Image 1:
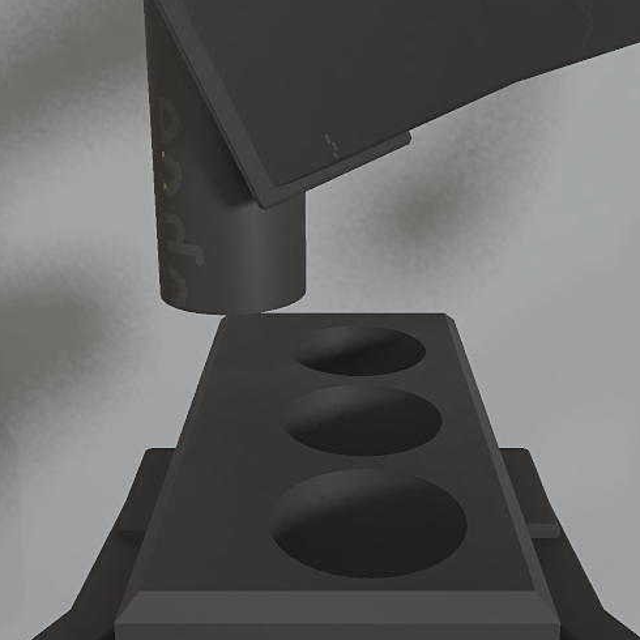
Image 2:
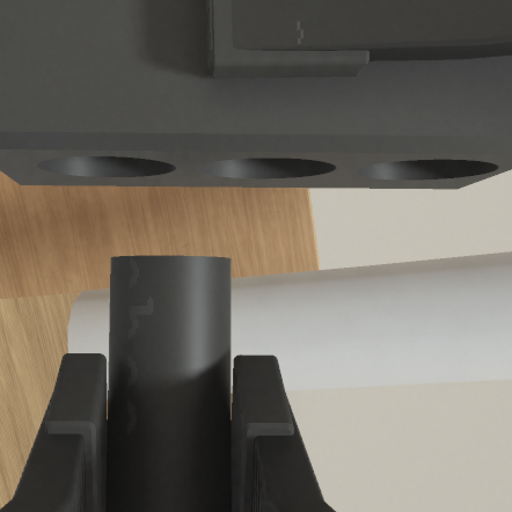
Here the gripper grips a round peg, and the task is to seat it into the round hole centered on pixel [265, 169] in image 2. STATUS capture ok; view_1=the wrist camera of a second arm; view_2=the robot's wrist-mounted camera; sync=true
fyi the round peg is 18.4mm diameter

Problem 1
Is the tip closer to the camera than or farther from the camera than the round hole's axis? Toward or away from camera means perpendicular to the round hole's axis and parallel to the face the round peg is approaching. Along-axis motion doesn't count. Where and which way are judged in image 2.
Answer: Farther

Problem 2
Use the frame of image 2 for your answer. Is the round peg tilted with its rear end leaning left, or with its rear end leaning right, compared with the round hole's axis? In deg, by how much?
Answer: 0 degrees

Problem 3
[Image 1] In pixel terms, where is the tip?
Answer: (233, 290)

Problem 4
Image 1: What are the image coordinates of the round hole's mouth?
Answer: (361, 417)

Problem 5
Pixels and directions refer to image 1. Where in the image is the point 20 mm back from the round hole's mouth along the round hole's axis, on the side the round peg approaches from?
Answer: (363, 254)

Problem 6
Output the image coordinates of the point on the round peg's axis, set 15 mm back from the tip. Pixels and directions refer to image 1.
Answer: (230, 174)

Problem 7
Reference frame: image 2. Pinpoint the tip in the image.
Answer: (170, 258)

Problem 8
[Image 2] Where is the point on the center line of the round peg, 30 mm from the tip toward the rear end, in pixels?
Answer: (169, 462)

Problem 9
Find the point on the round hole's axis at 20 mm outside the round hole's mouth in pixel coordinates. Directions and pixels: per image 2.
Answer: (266, 318)

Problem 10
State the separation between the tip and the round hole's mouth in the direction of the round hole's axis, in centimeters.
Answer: 1.15 cm

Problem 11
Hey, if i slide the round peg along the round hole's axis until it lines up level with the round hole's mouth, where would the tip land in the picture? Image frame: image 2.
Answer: (171, 183)

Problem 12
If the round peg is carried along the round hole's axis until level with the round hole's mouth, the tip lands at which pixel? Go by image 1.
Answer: (236, 374)
